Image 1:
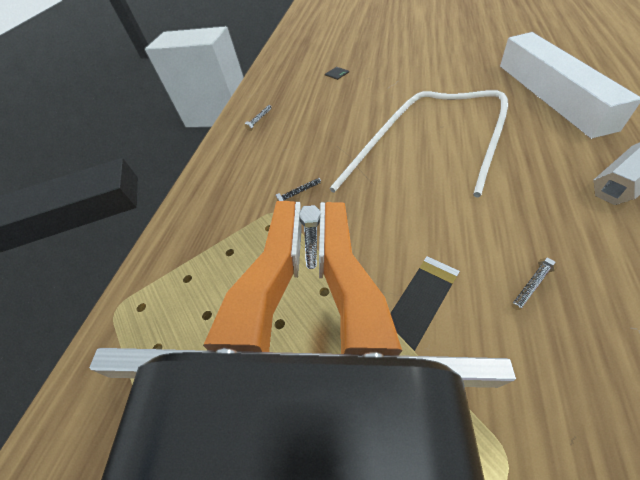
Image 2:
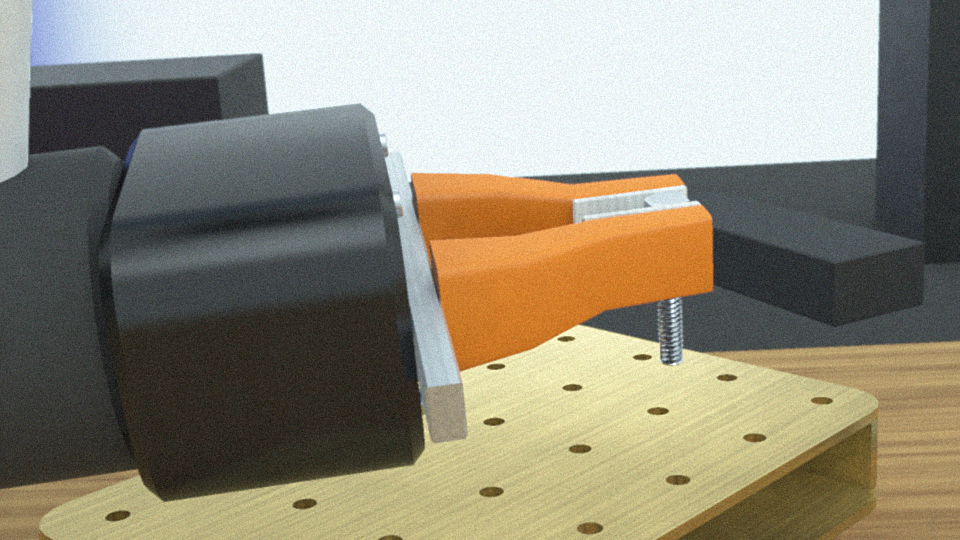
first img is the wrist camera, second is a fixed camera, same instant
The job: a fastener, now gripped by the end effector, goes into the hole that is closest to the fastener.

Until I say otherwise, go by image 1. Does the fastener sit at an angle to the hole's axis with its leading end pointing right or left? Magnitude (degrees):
Left, 8 degrees
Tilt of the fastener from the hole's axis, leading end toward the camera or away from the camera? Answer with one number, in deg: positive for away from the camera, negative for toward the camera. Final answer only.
5
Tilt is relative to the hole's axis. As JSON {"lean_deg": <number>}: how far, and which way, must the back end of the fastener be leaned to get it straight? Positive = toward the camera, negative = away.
{"lean_deg": -5}
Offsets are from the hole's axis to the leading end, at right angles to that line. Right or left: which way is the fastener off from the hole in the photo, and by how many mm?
Left, 3 mm
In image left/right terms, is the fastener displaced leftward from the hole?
Yes
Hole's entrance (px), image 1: (324, 291)
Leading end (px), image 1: (311, 264)
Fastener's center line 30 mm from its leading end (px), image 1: (310, 224)
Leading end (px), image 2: (671, 361)
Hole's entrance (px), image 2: (677, 479)
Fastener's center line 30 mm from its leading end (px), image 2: (667, 228)
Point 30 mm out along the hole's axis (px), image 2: (674, 345)
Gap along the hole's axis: 26 mm
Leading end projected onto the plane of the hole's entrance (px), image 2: (674, 474)
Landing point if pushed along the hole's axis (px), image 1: (319, 292)
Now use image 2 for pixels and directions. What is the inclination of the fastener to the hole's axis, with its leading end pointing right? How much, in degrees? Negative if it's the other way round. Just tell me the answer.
0
